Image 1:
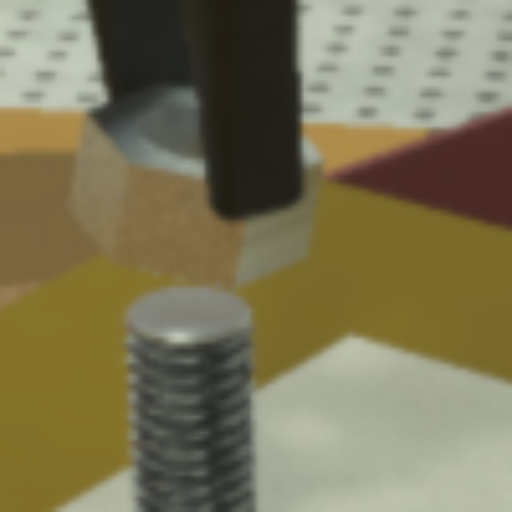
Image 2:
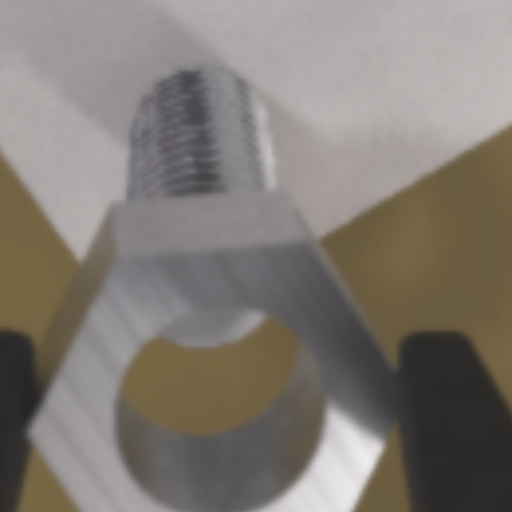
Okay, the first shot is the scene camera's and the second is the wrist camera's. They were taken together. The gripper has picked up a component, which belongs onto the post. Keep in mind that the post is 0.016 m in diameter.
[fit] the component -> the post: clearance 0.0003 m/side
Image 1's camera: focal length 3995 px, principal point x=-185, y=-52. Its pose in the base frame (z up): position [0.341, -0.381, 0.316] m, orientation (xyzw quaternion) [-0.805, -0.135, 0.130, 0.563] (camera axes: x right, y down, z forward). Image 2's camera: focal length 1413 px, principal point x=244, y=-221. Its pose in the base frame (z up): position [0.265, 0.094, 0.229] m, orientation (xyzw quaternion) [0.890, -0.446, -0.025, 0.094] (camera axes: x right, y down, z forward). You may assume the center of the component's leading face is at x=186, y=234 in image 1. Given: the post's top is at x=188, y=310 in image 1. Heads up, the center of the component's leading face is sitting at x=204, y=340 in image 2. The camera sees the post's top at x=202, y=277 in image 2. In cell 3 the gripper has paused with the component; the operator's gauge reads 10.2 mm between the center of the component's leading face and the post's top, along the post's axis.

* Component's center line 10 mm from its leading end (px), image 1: x=199, y=161
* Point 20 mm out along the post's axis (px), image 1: x=184, y=160
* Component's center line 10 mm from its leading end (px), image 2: x=216, y=392
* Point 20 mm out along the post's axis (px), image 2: x=205, y=411
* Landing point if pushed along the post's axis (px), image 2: x=203, y=277
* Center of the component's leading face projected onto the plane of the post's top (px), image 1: x=188, y=311
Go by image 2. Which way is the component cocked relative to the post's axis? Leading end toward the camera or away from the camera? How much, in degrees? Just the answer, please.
9 degrees away
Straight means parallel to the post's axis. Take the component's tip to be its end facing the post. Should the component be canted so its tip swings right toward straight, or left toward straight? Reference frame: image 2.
Right
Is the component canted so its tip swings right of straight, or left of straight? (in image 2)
Left
